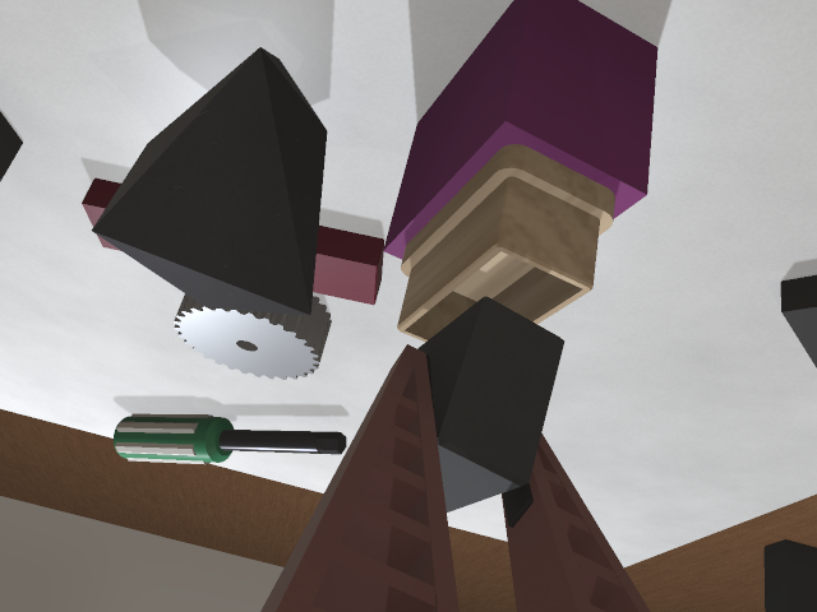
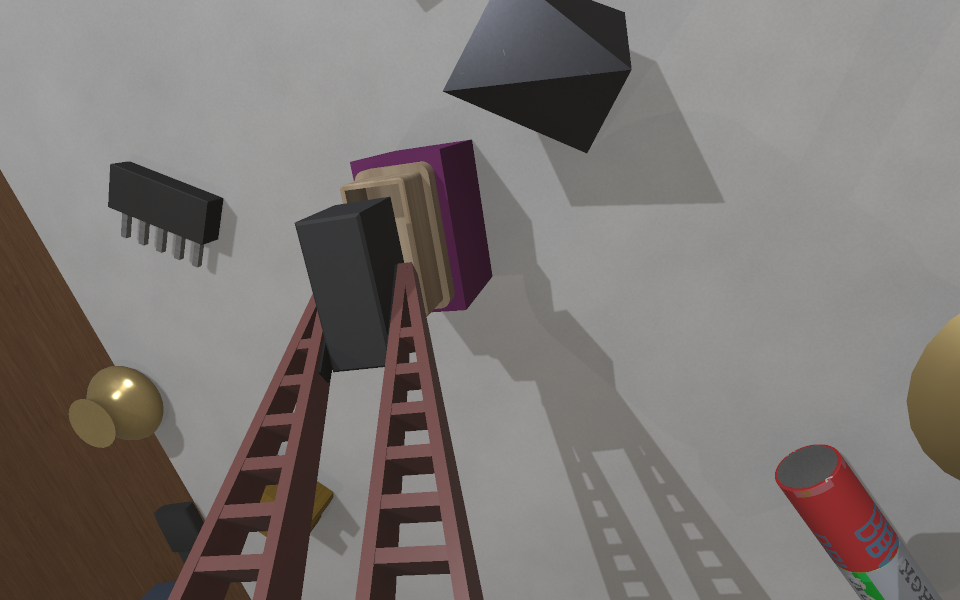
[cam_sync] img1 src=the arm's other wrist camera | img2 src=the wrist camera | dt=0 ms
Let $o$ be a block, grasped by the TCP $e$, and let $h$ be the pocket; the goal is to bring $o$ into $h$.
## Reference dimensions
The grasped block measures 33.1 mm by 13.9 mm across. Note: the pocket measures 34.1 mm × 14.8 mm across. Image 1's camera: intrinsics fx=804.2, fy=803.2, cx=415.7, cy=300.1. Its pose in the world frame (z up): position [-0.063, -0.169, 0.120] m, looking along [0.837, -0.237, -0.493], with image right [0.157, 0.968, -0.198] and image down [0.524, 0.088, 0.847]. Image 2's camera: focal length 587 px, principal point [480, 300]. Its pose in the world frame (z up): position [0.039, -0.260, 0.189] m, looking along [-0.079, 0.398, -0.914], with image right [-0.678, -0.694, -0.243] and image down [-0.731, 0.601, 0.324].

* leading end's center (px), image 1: [471, 352]
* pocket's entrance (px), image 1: [485, 311]
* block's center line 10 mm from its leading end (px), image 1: [453, 406]
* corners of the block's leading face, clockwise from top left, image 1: [397, 366], [487, 296], [559, 336], [458, 397]
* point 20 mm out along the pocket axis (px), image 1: [466, 421]
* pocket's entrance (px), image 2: [384, 253]
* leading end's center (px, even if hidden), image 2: [378, 267]
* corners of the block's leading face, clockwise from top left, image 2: [338, 207], [389, 199], [415, 325], [368, 331]
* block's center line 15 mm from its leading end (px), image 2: [358, 285]
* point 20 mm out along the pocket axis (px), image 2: [350, 275]
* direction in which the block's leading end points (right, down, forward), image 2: [0.13, -0.31, 0.94]
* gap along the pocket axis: 9.2 mm
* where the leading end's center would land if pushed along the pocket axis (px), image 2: [392, 258]
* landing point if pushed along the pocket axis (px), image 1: [480, 304]

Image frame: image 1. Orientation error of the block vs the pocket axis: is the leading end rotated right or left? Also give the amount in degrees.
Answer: 6 deg right

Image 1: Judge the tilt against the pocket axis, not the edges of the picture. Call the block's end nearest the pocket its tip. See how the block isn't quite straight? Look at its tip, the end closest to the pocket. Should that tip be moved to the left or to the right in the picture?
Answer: Left

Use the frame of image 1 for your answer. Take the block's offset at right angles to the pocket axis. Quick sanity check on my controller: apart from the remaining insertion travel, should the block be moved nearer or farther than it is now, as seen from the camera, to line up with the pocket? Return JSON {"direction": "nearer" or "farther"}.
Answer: {"direction": "farther"}

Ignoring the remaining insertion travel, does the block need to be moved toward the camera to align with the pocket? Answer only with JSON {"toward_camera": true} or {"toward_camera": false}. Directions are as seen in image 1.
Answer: {"toward_camera": false}

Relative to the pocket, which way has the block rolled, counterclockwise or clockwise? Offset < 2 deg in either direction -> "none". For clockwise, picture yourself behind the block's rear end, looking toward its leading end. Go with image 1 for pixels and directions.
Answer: none

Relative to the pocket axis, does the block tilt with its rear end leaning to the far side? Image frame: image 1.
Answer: no

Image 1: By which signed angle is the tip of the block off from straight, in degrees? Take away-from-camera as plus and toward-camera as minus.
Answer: +3°
